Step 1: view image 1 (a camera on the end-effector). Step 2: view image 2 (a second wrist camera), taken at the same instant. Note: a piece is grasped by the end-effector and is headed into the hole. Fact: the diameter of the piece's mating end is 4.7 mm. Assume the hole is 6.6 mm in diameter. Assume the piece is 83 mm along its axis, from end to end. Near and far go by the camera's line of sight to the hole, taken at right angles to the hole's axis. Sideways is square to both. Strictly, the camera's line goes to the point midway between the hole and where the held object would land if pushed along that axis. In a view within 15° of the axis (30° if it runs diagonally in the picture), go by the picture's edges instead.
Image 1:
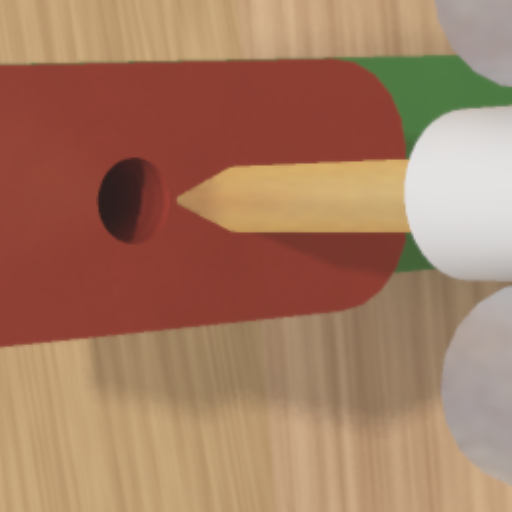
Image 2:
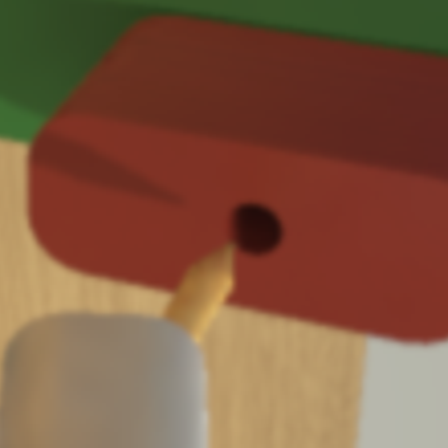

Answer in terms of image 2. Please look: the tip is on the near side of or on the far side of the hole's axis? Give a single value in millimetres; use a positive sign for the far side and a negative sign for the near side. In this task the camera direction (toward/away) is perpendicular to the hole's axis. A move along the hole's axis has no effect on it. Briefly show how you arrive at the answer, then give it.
Image 2: tip at x=230, y=245, hole at x=253, y=229
Image 1: tip at x=180, y=200, hole at x=134, y=200
Let g be the gap along the axis, d the offset away from image 2's camera, and s the offset to the right in image 2
s ≈ -1.3 mm
In image 2 it looks 2.8 mm out along the axis: 0.54 g + 0.84 d + 0.01 s = 2.8
In image 1 it looks -0.2 mm across the axis (down is positive): -0.96 d - 0.3 s = -0.2
Solving: g = 4.3 mm, d = 0.6 mm
So: 0.6

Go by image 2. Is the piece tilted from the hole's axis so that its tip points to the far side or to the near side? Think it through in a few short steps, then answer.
If it were straight, the piece would be seen about 33° from end-on
It's seen about 36° from end-on
Its rear end leans 36 - 33 = 3° to the far side, so its tip points to the near side
So: Near side
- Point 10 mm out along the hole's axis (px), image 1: x=210, y=204
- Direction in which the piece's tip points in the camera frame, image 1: [-0.53, 0.05, 0.85]
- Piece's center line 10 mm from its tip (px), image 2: x=201, y=293
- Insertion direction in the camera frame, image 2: [0.42, -0.57, 0.71]
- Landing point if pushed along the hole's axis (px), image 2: x=241, y=227
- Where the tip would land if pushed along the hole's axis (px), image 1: x=149, y=199
